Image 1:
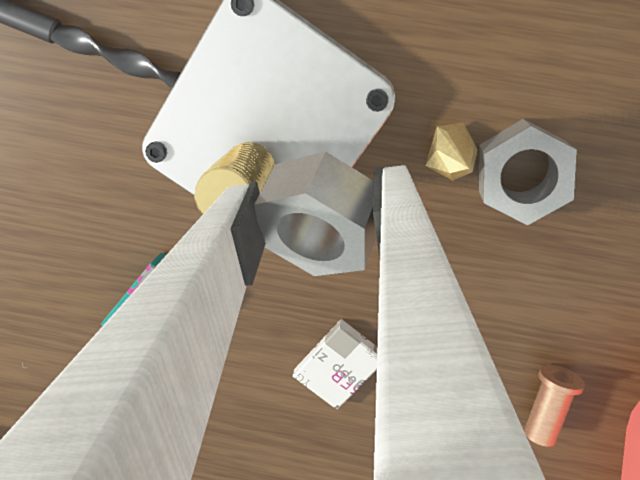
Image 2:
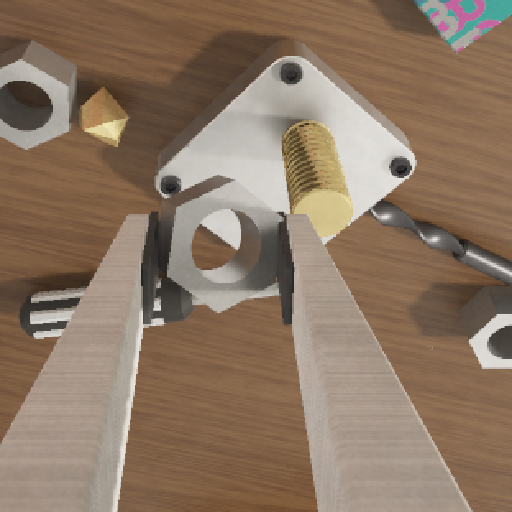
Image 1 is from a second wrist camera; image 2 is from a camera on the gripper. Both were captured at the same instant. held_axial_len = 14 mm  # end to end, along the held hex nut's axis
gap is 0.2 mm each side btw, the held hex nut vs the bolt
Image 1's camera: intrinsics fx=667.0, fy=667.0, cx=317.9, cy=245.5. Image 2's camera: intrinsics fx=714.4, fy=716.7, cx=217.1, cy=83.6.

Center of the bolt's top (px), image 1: (223, 196)
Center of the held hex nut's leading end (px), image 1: (328, 195)
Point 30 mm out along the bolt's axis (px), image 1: (189, 234)
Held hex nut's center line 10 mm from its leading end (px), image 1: (315, 226)
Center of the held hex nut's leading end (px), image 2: (209, 235)
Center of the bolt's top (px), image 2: (322, 214)
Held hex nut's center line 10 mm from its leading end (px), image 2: (221, 243)
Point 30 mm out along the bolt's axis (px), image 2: (340, 301)
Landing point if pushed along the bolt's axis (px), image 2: (209, 212)
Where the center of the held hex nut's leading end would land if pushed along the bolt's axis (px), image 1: (332, 186)
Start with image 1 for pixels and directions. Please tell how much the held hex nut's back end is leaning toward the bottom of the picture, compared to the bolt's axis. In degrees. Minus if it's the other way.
30
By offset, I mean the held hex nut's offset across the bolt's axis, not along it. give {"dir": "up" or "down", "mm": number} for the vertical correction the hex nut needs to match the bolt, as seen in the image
{"dir": "down", "mm": 3.7}
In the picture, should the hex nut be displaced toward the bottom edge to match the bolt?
Yes
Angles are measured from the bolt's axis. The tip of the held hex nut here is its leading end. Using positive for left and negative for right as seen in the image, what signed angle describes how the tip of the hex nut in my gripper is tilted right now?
-13°
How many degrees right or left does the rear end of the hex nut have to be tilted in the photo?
13° right.
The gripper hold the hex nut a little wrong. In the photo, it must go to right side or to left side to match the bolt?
Left side
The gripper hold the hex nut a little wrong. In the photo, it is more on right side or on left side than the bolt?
Right side
